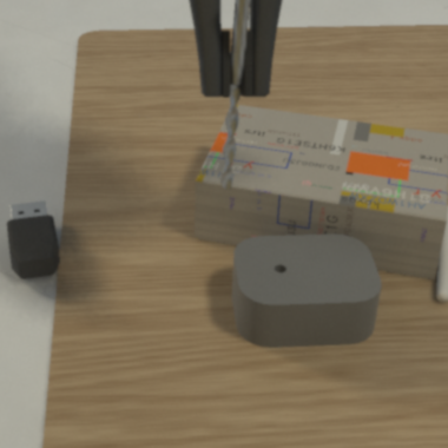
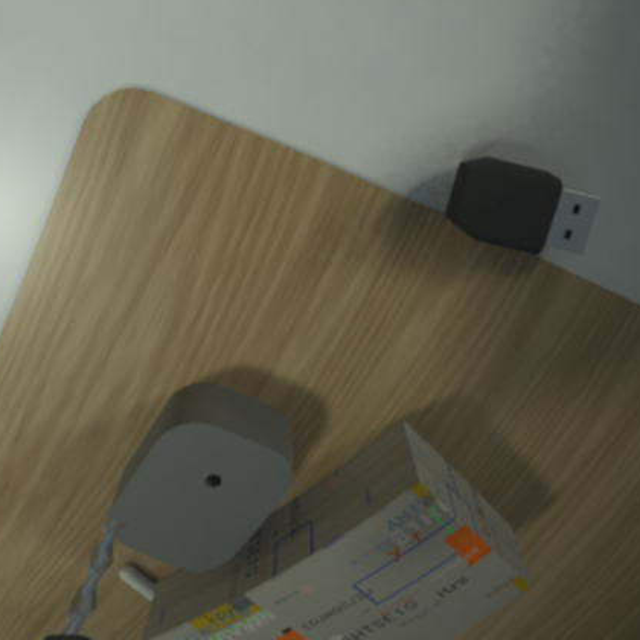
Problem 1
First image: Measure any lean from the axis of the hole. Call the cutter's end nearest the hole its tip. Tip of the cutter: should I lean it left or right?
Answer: Right.

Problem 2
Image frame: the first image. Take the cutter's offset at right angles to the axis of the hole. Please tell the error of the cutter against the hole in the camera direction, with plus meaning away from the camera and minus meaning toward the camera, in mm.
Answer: -25 mm

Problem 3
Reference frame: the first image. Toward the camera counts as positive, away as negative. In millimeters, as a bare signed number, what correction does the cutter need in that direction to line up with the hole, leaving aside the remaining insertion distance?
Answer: -25

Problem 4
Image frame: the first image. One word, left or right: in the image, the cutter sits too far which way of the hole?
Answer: left

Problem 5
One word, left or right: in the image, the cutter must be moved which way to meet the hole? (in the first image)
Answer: right

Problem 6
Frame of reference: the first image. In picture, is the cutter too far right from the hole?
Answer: No
